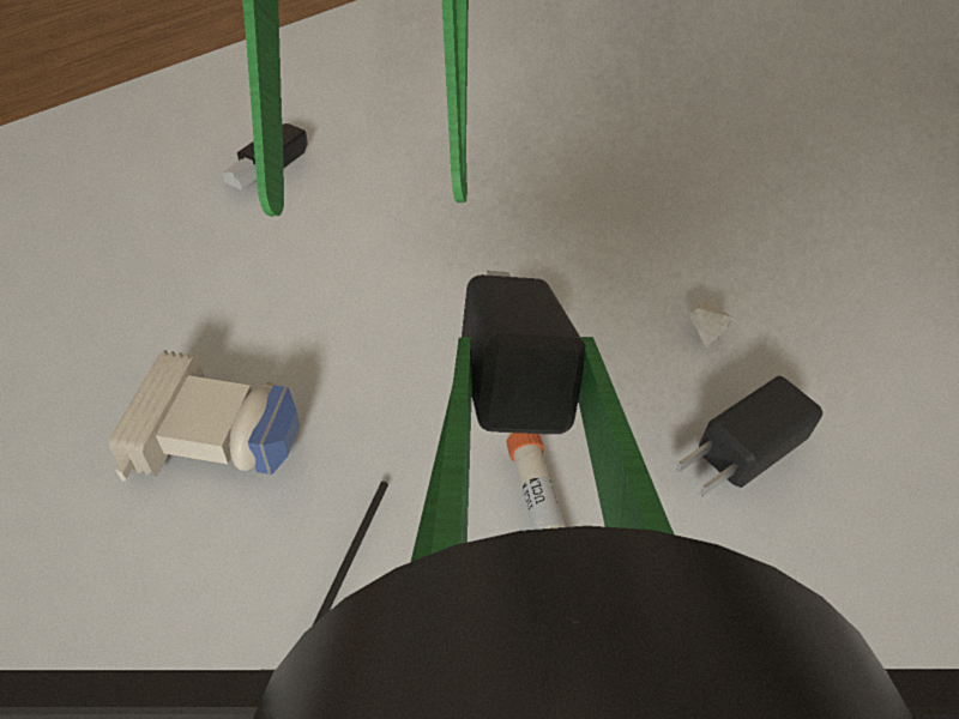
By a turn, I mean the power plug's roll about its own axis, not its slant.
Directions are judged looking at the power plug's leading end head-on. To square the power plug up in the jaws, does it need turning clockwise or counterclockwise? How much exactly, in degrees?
6.9 degrees clockwise

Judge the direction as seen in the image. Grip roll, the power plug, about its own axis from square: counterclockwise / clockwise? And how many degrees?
6.9 degrees clockwise

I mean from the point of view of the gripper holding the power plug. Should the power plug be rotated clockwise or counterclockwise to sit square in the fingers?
counterclockwise

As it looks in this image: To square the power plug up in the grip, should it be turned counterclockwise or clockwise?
counterclockwise
